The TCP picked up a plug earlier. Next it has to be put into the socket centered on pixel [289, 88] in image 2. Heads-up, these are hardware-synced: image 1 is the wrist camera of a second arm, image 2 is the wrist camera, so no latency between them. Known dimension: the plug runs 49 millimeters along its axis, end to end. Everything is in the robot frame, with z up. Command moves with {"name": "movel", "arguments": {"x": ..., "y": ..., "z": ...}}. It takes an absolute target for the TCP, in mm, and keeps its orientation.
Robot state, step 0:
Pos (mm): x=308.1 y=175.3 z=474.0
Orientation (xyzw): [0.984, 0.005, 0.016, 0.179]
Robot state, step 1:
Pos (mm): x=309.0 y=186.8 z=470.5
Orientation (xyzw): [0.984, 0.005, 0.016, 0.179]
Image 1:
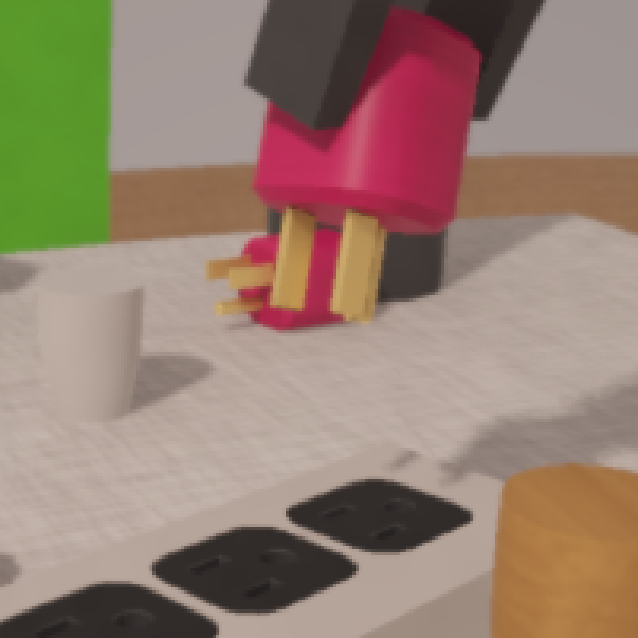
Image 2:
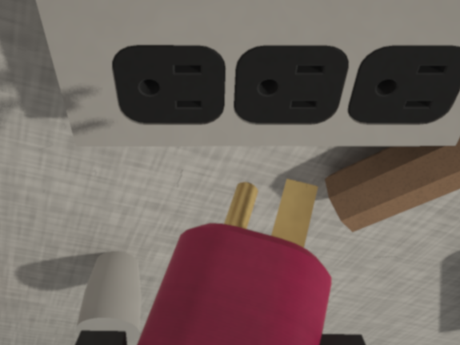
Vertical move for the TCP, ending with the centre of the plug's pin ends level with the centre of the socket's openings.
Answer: {"name": "movel", "arguments": {"x": 309.0, "y": 186.8, "z": 425.7}}
